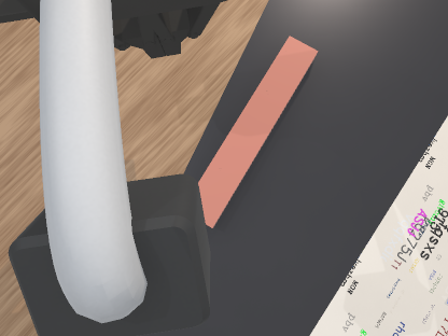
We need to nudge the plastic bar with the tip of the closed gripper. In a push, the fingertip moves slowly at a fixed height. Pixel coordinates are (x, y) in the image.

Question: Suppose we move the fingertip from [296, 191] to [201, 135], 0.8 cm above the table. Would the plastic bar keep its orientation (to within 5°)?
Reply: No.
